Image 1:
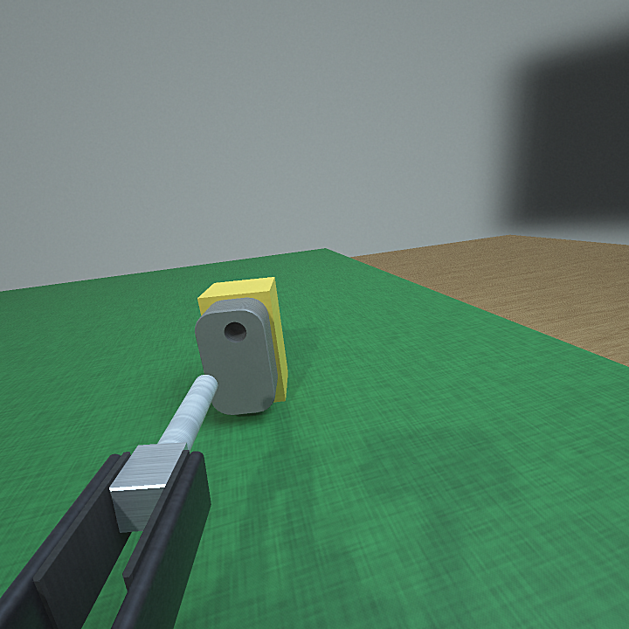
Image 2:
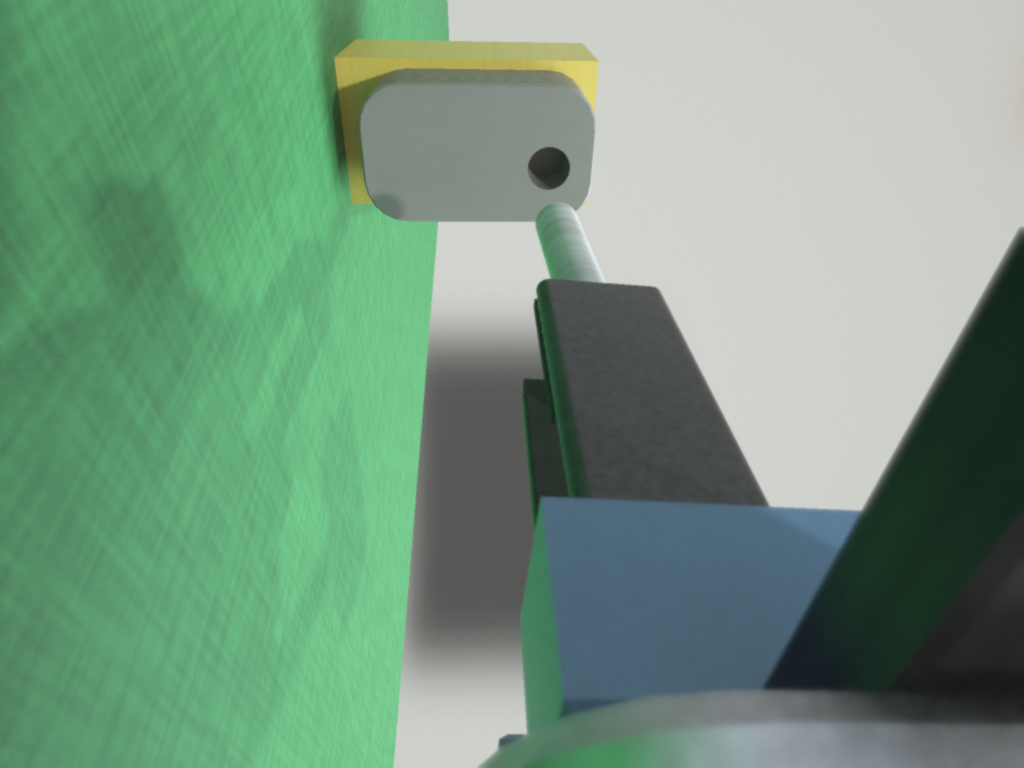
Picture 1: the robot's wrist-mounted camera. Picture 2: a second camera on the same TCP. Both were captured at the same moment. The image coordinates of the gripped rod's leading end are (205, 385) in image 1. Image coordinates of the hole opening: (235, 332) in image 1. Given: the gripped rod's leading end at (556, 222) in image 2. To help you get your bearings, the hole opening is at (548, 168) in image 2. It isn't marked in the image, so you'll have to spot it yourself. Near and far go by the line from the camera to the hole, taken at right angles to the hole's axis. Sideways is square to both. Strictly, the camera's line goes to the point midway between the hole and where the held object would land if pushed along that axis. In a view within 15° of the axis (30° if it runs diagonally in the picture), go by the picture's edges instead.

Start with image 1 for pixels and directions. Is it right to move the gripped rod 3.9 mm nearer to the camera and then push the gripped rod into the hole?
No. Swing the gripped rod's tail end 4° further from the camera, pivoting on its tip. Then make that move, and guide it straight in.
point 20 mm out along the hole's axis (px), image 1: (227, 346)
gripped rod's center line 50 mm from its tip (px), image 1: (162, 469)
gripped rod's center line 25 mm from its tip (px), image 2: (574, 273)
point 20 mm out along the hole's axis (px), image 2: (554, 190)
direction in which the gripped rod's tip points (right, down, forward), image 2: [-0.09, -0.60, 0.79]
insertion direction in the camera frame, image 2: [-0.04, -0.57, 0.82]
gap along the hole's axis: 52.6 mm
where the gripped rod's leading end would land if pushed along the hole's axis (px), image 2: (540, 159)
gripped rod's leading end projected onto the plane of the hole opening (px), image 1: (231, 337)

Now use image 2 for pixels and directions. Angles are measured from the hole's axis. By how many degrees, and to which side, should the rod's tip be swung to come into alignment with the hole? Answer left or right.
2 degrees, right

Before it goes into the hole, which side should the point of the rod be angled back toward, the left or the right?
It should be angled back toward the right.
